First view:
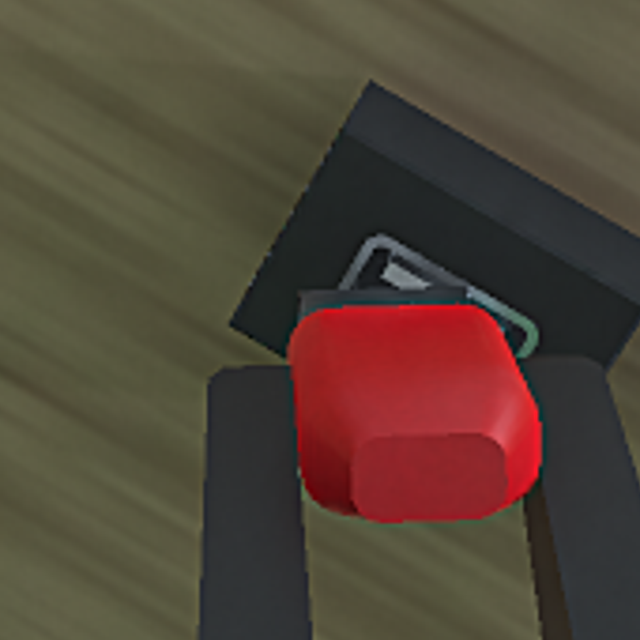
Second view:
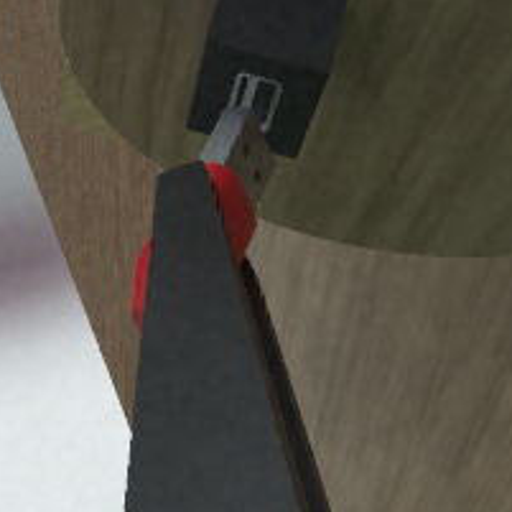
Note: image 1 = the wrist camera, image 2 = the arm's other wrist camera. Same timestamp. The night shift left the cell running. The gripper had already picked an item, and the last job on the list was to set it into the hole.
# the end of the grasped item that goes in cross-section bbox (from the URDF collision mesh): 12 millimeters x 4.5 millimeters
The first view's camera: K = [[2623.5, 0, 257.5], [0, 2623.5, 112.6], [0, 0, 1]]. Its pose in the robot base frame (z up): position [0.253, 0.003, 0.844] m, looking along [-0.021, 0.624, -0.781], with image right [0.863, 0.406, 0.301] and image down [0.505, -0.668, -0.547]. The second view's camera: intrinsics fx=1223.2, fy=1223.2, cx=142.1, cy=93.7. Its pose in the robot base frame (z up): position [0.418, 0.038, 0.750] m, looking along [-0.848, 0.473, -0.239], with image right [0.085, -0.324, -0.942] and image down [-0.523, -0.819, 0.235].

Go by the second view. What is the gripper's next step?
Swing the item's tail end 9° right and 8° to the far side, pivoting on its tip. Turn it 31° clockwise, as seen from its tail end. Shift the item 1 mm left and 3 mm to the near side. Then guide it straight in.
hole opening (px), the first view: (436, 316)
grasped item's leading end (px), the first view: (382, 318)
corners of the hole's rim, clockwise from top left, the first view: (377, 242), (531, 332), (494, 390), (342, 301)
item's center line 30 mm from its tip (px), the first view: (420, 446)
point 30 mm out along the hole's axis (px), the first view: (387, 472)
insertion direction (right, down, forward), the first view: [0.16, -0.24, 0.96]
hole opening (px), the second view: (253, 103)
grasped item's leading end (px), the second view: (251, 135)
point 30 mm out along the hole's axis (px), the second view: (204, 286)
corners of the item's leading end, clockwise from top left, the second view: (224, 105), (252, 106), (277, 164), (250, 163)
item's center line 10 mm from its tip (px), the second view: (227, 184)
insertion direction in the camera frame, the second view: [0.26, -0.81, 0.53]
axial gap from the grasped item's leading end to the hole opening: 3 mm
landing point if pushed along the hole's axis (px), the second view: (256, 117)
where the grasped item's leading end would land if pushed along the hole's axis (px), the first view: (387, 304)
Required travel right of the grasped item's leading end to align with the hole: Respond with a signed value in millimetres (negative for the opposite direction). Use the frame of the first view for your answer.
+4
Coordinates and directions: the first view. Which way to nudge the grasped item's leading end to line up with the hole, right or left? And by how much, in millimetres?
right, 4 mm
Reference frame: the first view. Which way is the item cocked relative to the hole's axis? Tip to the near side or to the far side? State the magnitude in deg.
far side, 7°
